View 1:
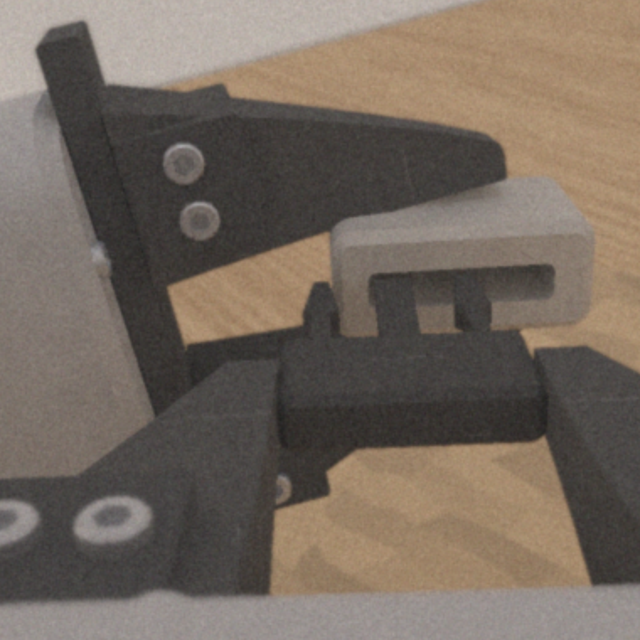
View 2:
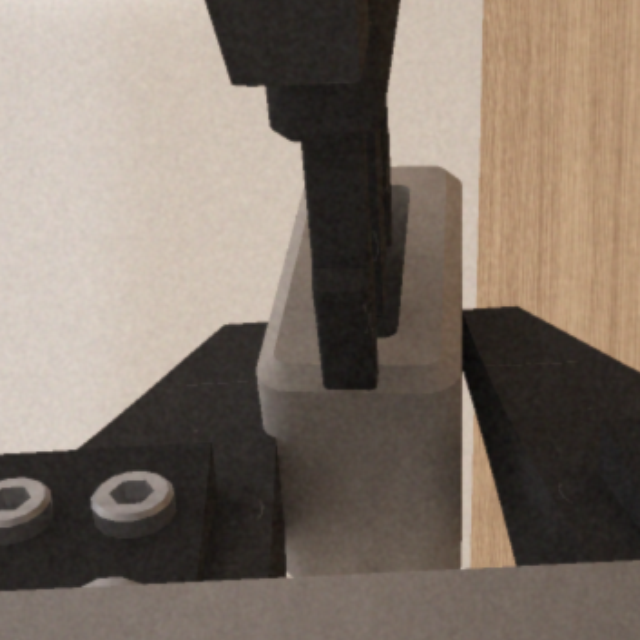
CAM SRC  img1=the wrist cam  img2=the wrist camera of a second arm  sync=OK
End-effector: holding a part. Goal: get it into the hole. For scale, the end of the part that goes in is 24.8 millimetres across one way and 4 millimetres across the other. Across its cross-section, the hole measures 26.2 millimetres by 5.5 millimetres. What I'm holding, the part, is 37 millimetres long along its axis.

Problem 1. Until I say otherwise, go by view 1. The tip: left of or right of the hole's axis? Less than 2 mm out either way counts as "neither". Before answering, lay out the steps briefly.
Tip at (392, 291), hole at (461, 286)
Gap along the axis ≈ 1.0 mm
Pushed straight in, it lands at (391, 288)
Its miss has a component of 67.0 px left
Scale that way ≈ 7.17 px/mm
Offset = 67.0 / 7.17 = 9.3 mm
Answer: left

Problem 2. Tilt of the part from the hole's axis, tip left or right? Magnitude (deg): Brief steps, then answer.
Tip at (392, 291)
30 mm back along its center line: (407, 390)
If it were straight, that would be at (411, 390)
The difference has a component of 4.7 px left
At about 8.9 px/mm, that's 4.7 / 8.9 = 0.5 mm
Its back end leans asin(0.5 / 30) = 1° that way, so its tip points right
Answer: right, 1 deg

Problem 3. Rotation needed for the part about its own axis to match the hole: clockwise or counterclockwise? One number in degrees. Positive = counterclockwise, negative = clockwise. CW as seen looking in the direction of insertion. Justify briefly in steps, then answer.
Across its tip, its midline runs from (313, 294) to (472, 287)
Matched to the hole, that would run from (313, 294) to (472, 287)
So it's rolled about 0°
Answer: 0
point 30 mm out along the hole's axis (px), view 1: (496, 384)
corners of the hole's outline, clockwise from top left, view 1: (367, 273), (555, 263), (554, 299), (368, 309)
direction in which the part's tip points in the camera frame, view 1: [0.03, -0.43, 0.90]
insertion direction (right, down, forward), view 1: [0.02, -0.43, 0.90]
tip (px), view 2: (361, 303)
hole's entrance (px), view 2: (374, 253)
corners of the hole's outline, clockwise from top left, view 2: (356, 185), (410, 184), (397, 338), (329, 337)
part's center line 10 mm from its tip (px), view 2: (354, 197)
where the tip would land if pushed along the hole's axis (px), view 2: (361, 313)
